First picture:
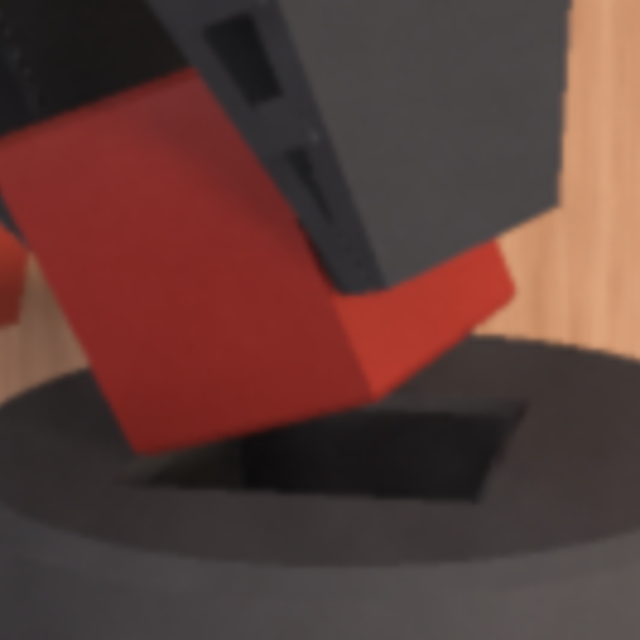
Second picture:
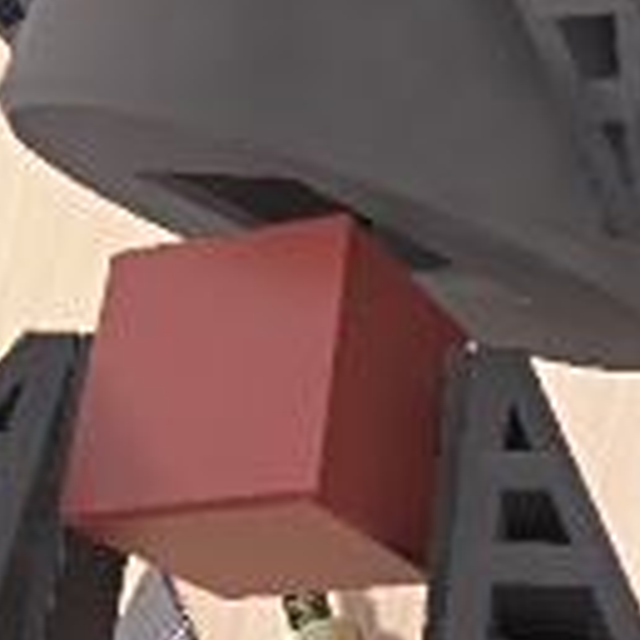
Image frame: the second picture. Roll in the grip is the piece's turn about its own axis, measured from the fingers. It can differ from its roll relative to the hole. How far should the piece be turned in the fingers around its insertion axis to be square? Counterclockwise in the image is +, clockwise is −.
-21°
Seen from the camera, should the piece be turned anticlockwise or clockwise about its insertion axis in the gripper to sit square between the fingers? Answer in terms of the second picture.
Clockwise
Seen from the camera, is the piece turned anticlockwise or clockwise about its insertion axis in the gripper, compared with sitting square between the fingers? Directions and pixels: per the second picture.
Anticlockwise
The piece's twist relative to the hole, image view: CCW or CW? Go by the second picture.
CW
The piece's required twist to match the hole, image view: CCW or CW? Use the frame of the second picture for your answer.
CCW
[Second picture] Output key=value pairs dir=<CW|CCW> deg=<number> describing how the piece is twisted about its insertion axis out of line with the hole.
dir=CW deg=20
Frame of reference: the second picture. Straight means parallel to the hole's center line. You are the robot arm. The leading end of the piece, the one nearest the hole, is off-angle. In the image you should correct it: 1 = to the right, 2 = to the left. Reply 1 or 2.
1
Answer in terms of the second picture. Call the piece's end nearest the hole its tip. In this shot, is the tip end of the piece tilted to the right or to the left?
It's tilted to the left.
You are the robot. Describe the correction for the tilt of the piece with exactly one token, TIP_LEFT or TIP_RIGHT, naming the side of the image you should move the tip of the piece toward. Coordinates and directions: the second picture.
TIP_RIGHT
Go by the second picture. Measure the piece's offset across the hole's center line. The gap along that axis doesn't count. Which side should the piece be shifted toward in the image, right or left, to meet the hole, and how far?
Right, 0.6 mm
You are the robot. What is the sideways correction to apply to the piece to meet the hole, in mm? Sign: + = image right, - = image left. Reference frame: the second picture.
+0.6 mm
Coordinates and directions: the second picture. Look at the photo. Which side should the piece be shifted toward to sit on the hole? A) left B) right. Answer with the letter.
B
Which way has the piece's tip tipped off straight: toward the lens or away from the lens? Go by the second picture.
Away from the lens, by 19°.
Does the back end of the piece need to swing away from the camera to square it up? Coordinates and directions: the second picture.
Yes
